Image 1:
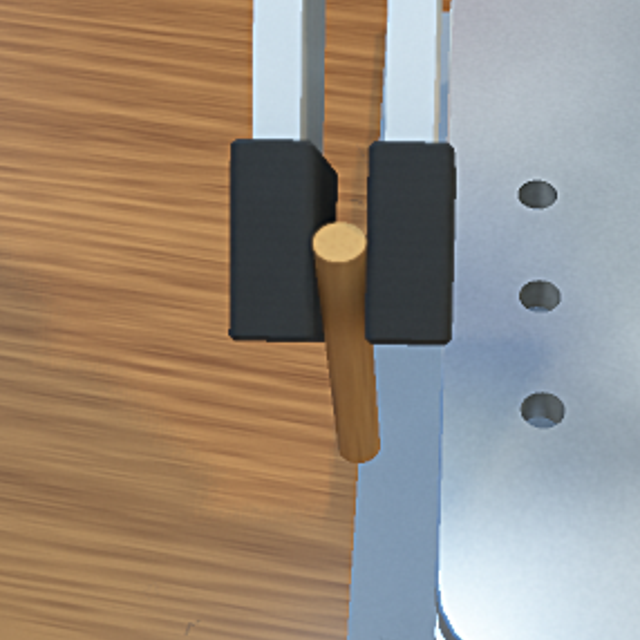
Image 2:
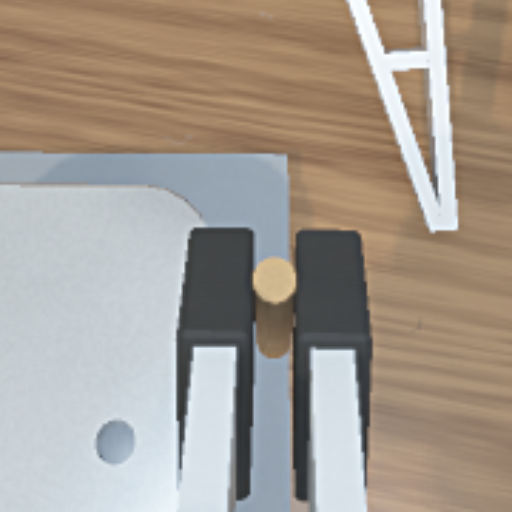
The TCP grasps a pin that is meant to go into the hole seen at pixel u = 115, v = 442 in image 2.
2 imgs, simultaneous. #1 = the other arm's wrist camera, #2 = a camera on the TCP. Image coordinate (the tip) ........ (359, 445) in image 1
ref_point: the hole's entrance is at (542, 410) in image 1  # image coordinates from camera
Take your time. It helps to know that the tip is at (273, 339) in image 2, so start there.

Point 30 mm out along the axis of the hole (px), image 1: (563, 232)
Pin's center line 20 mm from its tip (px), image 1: (347, 328)
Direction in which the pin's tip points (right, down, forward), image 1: [0.02, 0.53, 0.85]
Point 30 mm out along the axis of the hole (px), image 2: (84, 407)
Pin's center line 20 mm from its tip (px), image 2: (274, 304)
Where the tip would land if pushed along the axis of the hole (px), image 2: (273, 352)
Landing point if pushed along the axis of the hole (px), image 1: (363, 486)
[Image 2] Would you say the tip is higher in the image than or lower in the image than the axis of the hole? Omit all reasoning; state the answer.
Higher
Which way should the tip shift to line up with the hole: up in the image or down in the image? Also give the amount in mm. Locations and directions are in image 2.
10.8 mm down
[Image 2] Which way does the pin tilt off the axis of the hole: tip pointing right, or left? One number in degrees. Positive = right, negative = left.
0
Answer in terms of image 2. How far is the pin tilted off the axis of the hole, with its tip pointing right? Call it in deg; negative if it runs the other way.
0
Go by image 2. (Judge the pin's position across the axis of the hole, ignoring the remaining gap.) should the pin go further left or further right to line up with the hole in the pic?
further left
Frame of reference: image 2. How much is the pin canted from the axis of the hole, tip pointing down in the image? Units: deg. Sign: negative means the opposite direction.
0
